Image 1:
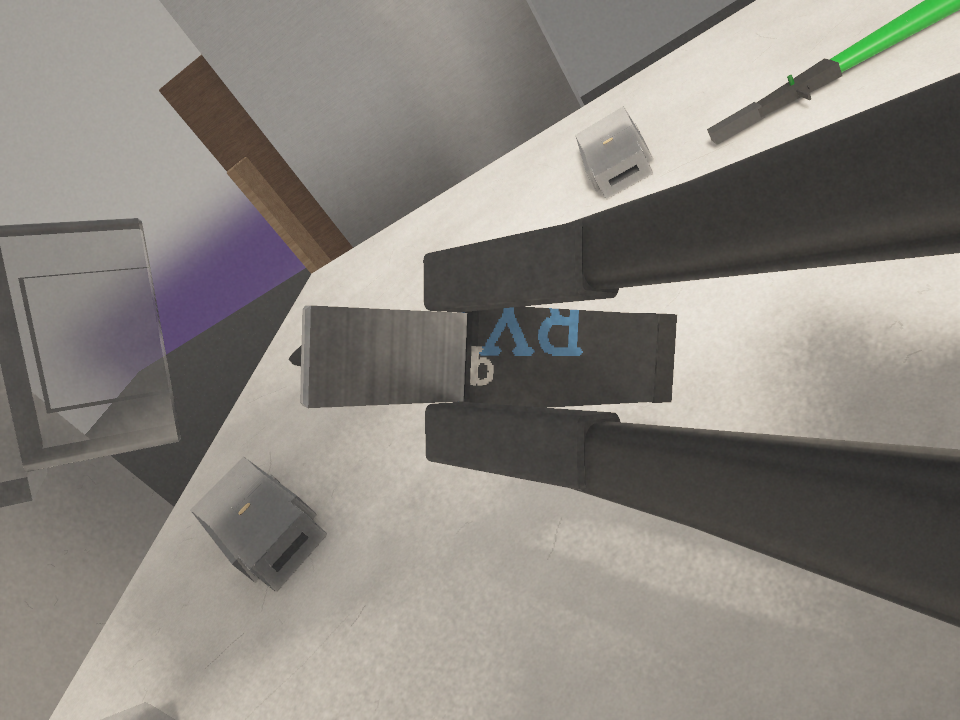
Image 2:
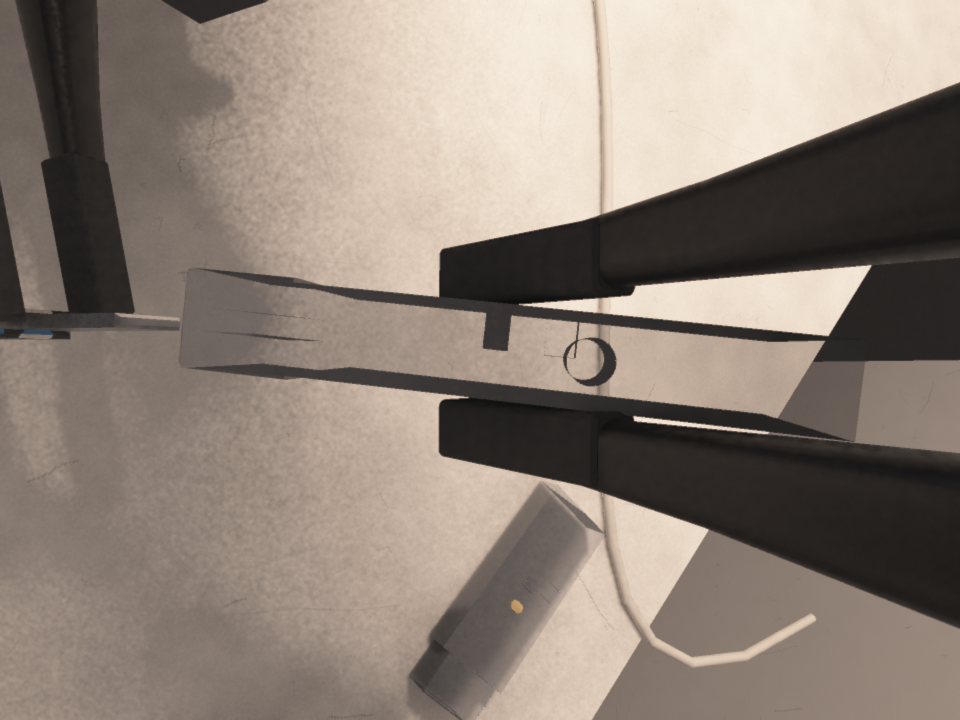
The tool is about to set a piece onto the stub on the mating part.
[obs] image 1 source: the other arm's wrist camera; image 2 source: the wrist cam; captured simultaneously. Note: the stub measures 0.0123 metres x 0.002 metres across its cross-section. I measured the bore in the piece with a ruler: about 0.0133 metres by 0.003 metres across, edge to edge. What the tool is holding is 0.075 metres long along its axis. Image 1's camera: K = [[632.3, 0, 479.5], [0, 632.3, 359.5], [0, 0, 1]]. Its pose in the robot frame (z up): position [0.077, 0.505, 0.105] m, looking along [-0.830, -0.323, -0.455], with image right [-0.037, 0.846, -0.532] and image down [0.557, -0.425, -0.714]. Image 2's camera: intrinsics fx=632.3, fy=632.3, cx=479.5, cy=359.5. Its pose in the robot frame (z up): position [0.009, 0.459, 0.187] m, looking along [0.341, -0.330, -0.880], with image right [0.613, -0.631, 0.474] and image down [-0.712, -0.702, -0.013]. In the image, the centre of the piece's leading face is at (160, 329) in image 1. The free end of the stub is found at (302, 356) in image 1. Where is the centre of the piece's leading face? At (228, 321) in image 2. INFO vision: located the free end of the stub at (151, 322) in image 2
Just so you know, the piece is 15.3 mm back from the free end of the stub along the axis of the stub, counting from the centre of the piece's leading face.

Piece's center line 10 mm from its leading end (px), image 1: (49, 344)
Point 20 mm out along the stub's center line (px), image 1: (109, 355)
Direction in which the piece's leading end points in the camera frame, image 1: [0.88, -0.16, 0.45]
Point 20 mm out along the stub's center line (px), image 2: (270, 321)
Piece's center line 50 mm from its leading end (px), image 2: (598, 361)
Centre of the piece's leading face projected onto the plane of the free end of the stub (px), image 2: (136, 322)
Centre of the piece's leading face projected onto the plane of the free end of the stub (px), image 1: (302, 333)

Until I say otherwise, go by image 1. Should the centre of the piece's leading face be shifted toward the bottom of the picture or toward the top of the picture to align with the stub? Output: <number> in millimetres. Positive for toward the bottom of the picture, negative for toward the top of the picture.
3

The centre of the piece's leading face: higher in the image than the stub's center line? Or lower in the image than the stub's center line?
Higher

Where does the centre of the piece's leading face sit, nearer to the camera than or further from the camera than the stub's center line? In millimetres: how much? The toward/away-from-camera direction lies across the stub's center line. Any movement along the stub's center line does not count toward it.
0 mm

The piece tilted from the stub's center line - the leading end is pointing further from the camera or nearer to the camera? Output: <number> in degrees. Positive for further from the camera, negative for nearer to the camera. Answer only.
-6

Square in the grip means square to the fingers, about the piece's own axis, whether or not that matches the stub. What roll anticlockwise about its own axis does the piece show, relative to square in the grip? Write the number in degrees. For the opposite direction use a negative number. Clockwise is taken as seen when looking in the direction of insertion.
1

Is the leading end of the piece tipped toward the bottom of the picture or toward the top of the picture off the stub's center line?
Up

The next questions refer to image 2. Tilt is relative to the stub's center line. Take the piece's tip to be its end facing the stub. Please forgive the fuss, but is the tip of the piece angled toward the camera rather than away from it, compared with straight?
Yes

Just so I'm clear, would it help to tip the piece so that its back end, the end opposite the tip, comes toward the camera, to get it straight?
Yes

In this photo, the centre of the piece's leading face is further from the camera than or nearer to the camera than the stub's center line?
Nearer

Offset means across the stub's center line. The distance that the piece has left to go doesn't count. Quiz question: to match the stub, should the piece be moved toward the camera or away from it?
Away from it
